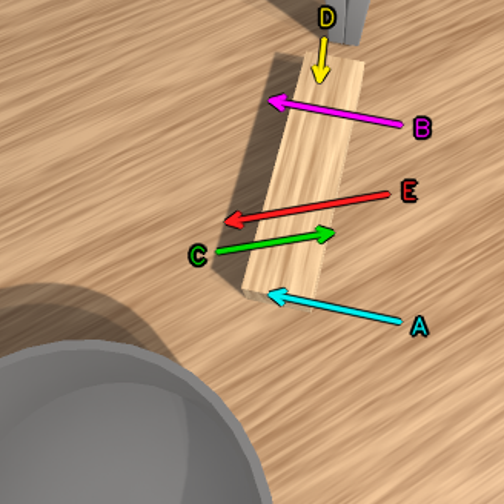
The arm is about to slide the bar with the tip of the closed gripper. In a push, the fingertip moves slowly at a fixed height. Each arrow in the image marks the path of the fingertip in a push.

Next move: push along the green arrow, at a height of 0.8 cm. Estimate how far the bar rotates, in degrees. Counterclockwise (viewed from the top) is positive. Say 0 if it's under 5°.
34

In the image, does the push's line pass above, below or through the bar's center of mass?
Below it

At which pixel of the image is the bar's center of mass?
(308, 175)

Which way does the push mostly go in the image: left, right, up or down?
right
